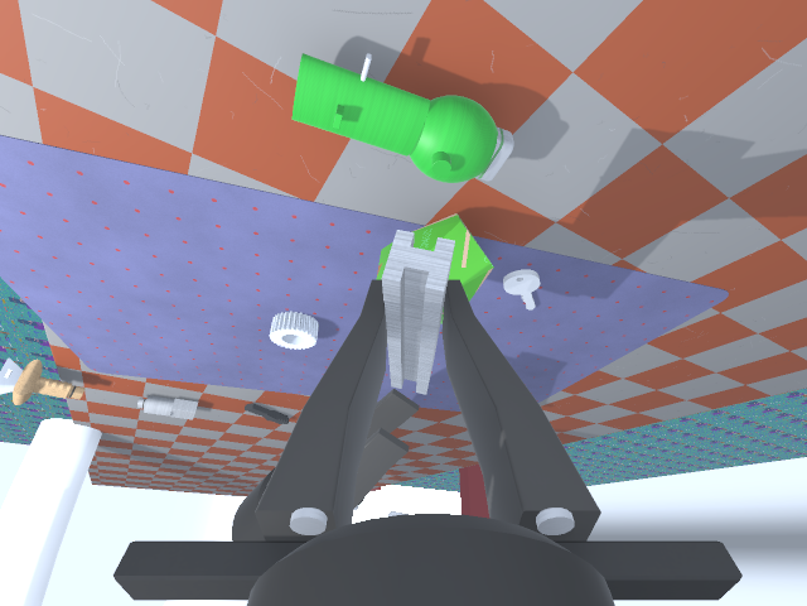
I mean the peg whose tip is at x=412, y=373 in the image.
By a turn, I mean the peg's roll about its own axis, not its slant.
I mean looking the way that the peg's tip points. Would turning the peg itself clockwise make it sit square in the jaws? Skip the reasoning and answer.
no
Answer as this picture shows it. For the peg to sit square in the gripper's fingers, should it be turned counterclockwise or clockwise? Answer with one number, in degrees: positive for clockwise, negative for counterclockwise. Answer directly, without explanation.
-13.6
